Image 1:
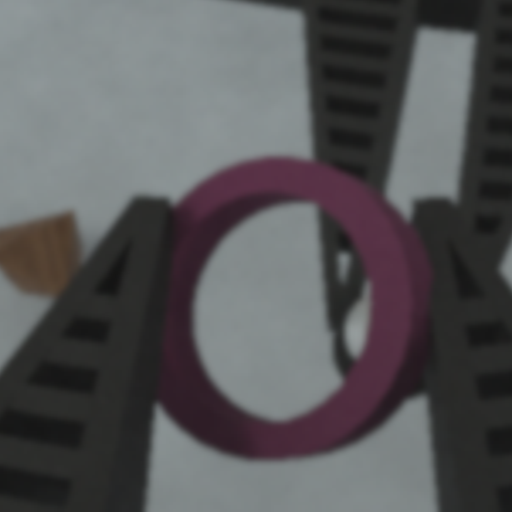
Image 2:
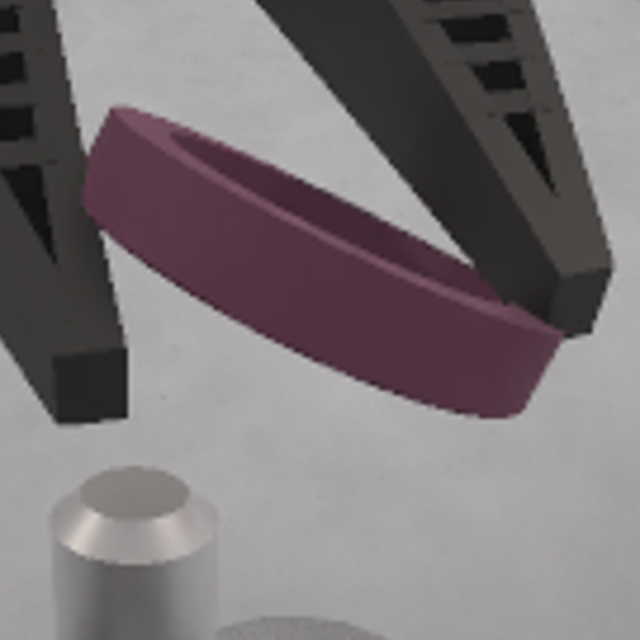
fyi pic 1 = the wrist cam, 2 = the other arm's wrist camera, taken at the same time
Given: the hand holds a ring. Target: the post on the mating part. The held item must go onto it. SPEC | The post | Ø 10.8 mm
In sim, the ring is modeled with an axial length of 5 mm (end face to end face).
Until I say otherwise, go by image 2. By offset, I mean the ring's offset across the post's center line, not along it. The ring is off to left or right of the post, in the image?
Right
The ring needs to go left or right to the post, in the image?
Left
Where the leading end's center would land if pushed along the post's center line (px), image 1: (302, 324)
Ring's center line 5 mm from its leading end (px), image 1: (258, 306)
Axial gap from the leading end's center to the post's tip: 13 mm
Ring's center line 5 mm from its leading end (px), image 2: (337, 222)
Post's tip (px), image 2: (134, 492)
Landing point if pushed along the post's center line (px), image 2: (290, 484)
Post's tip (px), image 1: (394, 329)
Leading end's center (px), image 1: (288, 311)
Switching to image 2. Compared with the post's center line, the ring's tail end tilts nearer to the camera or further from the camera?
Further
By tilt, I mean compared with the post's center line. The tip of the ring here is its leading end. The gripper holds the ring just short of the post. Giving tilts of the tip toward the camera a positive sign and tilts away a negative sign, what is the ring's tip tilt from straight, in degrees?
+7°
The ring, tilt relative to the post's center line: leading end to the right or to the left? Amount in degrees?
Left, 26°
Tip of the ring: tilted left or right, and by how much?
Left by 26°
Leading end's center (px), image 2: (299, 295)
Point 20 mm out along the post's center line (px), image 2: (133, 191)
